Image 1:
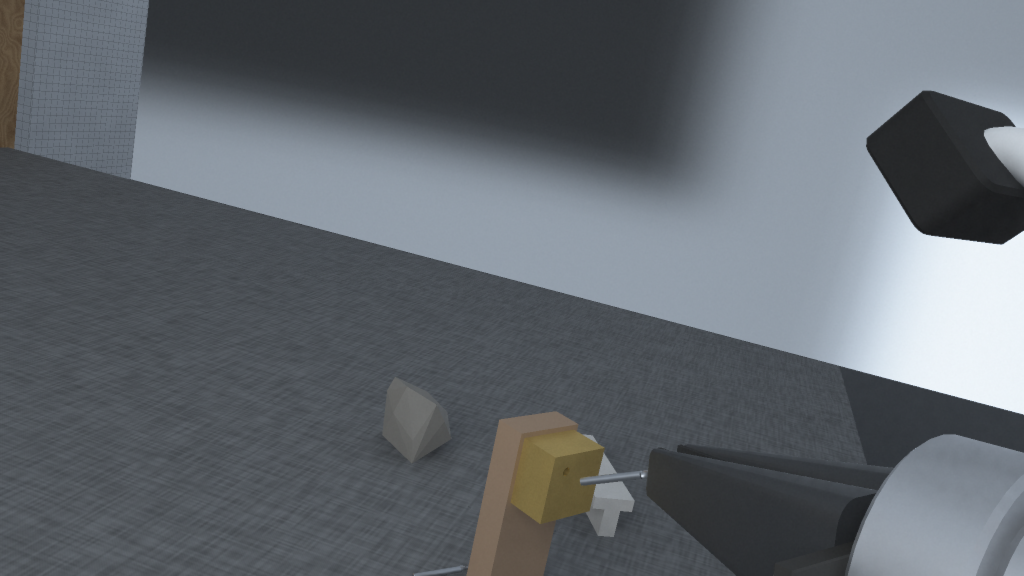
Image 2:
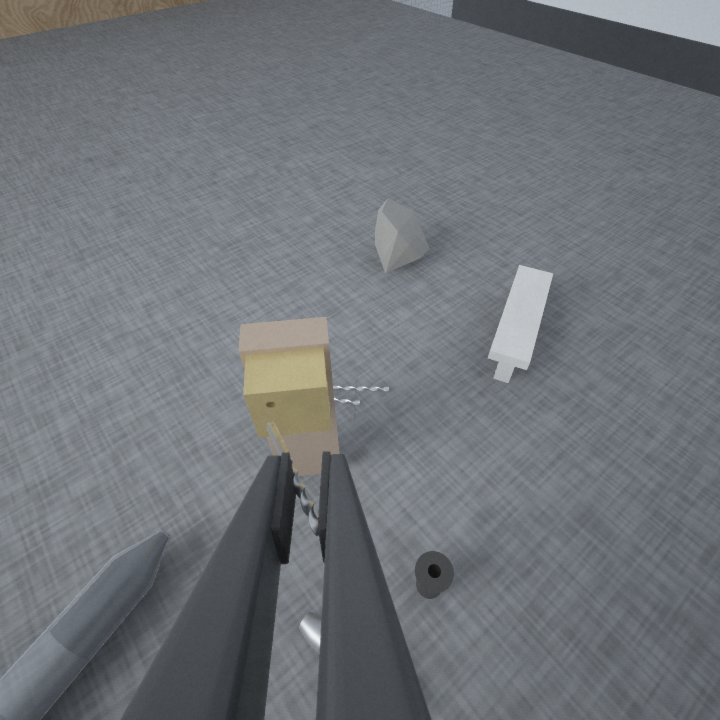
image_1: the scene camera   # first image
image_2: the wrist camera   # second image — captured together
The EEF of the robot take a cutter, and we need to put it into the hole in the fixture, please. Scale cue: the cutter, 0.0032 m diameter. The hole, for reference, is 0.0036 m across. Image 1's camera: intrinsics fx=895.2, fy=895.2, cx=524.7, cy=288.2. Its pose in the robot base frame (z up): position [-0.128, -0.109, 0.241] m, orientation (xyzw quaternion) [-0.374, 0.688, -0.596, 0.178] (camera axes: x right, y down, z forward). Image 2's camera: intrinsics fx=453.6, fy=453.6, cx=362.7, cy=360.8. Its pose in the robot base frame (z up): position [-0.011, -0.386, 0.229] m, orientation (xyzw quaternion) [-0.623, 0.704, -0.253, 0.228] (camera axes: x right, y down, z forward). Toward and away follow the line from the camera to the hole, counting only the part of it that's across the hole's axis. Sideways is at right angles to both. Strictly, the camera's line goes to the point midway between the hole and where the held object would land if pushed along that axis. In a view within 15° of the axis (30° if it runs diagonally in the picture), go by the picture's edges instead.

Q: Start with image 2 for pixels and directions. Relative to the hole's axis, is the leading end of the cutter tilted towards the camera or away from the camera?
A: Away

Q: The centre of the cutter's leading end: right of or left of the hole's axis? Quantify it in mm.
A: 0.0 mm

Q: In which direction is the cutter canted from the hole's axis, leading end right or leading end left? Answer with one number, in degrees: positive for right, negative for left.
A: -11

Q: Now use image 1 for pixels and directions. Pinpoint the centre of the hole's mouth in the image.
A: (566, 471)

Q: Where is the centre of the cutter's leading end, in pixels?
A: (581, 481)

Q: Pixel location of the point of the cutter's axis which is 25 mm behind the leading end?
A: (639, 474)

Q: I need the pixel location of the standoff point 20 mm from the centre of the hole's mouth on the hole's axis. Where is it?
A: (602, 495)

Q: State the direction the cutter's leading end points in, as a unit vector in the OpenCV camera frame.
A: [-0.85, 0.21, 0.49]

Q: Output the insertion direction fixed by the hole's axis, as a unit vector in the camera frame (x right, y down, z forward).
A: [-0.66, -0.30, 0.69]

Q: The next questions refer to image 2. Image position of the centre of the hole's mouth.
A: (270, 404)

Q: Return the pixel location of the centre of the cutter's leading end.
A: (270, 425)

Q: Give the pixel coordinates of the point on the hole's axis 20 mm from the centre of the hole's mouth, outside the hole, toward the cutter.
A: (270, 454)

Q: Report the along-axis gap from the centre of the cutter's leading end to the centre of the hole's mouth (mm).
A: 8.5 mm

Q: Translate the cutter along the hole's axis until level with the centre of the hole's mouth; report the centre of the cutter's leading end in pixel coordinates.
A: (270, 404)

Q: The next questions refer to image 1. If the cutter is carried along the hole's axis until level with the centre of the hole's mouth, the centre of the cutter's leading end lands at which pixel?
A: (566, 472)

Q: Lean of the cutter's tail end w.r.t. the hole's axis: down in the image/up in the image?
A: Up

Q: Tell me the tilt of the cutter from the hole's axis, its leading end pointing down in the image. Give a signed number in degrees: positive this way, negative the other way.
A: 34
